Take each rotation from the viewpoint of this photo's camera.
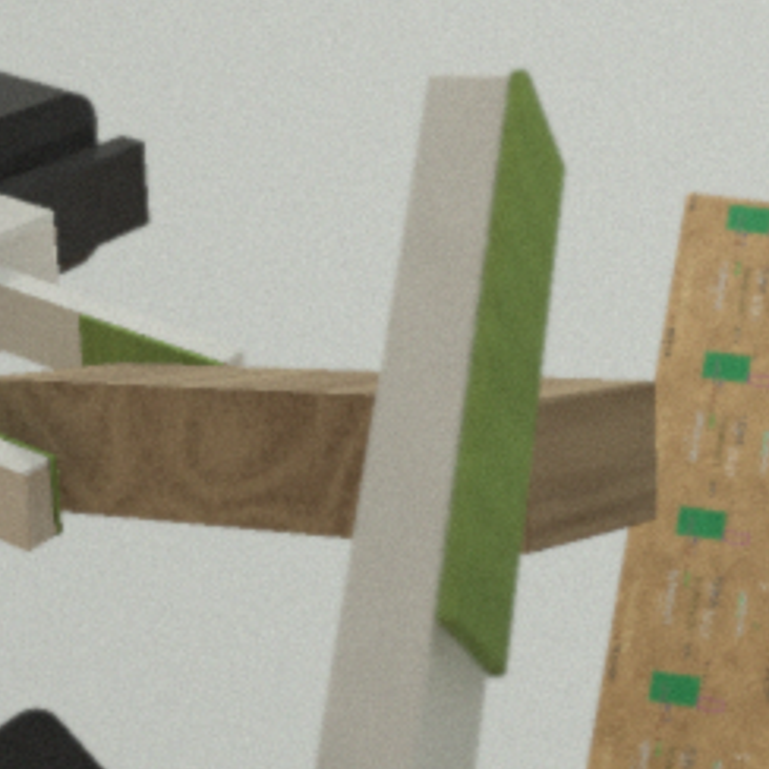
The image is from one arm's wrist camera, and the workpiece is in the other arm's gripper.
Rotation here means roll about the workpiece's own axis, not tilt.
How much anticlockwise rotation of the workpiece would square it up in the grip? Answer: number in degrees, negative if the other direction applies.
19.4
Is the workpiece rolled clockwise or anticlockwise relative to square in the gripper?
Clockwise
